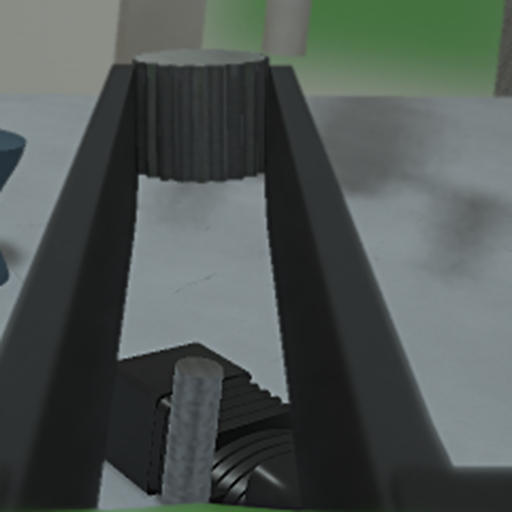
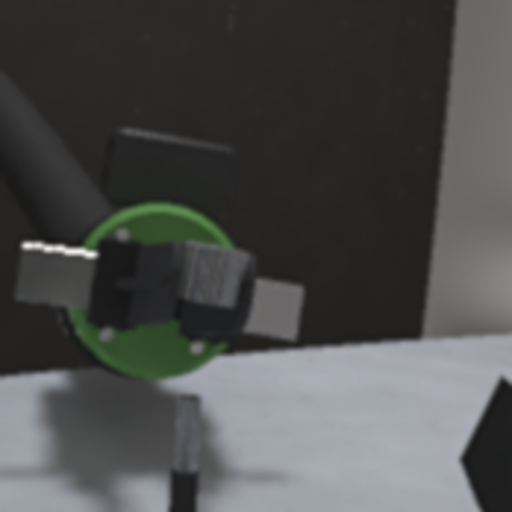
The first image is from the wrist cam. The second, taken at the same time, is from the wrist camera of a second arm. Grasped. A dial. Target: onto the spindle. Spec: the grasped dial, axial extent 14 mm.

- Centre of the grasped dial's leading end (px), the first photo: (201, 166)
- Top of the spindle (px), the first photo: (199, 367)
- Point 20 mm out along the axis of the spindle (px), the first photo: (215, 215)
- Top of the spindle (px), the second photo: (190, 396)
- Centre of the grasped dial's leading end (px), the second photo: (205, 299)
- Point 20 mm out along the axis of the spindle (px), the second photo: (195, 323)
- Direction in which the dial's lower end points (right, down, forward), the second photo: [-0.20, 0.94, 0.28]
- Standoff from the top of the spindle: 26.3 mm
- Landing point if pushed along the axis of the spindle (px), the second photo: (198, 396)
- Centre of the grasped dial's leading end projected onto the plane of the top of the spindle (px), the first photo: (180, 368)
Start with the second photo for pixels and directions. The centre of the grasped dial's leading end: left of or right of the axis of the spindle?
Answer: Right
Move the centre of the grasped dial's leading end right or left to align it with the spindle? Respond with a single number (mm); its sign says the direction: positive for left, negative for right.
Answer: 2.3
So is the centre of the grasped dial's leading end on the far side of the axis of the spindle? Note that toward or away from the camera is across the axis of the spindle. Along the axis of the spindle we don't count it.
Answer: Yes
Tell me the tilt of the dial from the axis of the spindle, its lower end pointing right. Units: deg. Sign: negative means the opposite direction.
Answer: -6.7
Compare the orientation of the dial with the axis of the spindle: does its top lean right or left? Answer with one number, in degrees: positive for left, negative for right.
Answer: -6.7
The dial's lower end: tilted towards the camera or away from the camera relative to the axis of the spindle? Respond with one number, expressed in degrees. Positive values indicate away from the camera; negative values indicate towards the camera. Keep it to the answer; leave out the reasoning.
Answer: -0.7
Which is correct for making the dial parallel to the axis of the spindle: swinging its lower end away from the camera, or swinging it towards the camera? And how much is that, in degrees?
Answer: 0.7° away
